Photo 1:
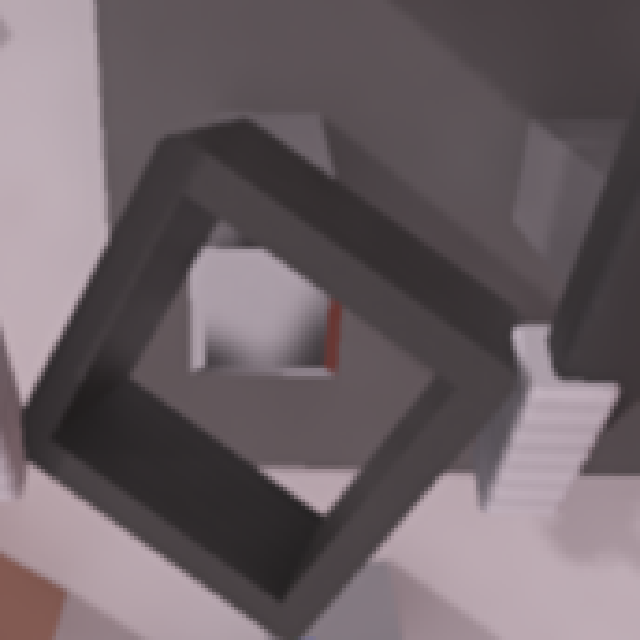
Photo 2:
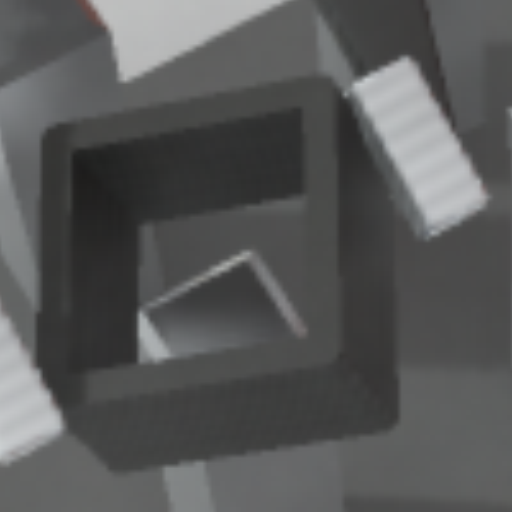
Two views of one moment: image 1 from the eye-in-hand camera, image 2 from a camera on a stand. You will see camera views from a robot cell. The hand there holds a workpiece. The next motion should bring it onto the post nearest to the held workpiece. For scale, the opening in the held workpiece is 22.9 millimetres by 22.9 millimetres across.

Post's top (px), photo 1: (266, 310)
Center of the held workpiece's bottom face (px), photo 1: (290, 353)
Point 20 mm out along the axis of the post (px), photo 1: (266, 408)
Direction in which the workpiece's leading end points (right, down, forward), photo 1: [0.30, -0.42, 0.86]
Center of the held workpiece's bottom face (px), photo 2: (250, 312)
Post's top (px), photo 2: (223, 329)
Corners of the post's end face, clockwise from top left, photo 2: (143, 312), (246, 258), (304, 347), (200, 403)
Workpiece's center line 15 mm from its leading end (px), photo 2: (191, 246)
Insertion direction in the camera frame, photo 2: [0.05, 0.45, 0.89]
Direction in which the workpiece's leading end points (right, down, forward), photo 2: [0.33, 0.39, 0.86]
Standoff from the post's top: 4.8 mm
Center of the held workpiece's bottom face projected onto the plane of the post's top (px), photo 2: (254, 336)
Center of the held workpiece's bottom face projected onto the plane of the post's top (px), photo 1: (288, 332)
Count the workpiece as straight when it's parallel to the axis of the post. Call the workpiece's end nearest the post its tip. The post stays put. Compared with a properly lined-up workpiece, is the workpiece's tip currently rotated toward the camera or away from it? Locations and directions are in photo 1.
The tip is rotated 7° away from the camera.
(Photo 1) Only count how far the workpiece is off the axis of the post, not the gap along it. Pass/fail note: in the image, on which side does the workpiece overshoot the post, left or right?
Right
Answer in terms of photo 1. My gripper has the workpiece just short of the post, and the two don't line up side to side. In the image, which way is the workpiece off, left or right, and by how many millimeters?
Right, 2.0 mm
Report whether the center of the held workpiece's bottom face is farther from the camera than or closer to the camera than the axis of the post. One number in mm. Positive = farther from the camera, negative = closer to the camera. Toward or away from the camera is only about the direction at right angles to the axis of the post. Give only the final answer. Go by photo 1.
+2.3
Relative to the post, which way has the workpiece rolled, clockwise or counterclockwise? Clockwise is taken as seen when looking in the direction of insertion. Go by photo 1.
Clockwise
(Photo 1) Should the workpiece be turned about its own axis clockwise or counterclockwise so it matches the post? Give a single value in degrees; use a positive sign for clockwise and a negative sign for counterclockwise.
-30
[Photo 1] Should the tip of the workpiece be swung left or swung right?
It should be swung left.
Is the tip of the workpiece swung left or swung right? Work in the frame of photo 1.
It's swung right.
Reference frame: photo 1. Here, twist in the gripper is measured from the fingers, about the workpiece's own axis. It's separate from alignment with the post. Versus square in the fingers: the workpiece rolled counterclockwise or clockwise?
Clockwise
